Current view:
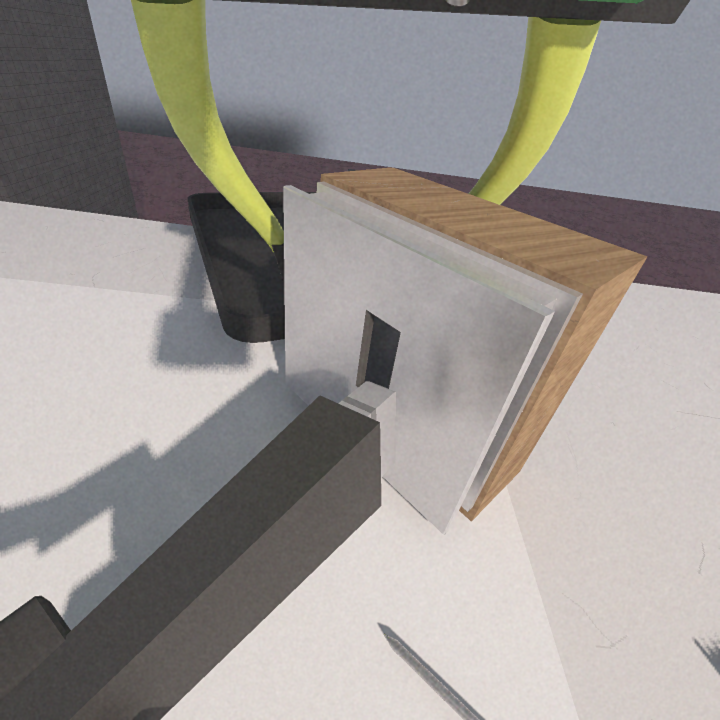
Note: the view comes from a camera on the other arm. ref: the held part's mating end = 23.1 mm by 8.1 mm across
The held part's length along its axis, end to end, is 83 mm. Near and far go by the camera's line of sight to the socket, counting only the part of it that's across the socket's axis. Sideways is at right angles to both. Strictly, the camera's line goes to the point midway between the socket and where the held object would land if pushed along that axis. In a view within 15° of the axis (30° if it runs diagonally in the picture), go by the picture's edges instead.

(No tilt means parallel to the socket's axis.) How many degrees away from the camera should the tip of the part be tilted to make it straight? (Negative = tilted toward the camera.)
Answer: -6°
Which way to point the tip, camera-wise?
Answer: Toward the camera.
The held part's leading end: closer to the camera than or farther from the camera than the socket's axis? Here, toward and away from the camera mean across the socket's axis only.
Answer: Closer
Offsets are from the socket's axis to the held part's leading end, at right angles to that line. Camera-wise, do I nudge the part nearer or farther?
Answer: farther
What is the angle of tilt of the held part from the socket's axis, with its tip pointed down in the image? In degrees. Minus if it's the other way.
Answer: -8
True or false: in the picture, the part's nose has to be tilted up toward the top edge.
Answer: False
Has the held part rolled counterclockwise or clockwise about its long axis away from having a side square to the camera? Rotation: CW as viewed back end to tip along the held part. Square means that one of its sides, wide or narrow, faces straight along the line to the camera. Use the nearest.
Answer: Counterclockwise
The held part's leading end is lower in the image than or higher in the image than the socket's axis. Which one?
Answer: Lower
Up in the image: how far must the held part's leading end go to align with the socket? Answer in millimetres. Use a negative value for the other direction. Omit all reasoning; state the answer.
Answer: 15.1
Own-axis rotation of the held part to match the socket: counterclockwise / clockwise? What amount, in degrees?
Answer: 11° clockwise
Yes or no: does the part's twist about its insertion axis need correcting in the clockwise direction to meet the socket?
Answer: Yes
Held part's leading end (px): [382, 421]
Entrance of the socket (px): [375, 361]
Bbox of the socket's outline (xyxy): [357, 314, 397, 405]
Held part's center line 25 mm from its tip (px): [315, 486]
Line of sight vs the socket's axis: 52°
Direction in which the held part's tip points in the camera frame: [0.60, -0.44, 0.67]
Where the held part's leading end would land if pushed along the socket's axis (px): [416, 401]
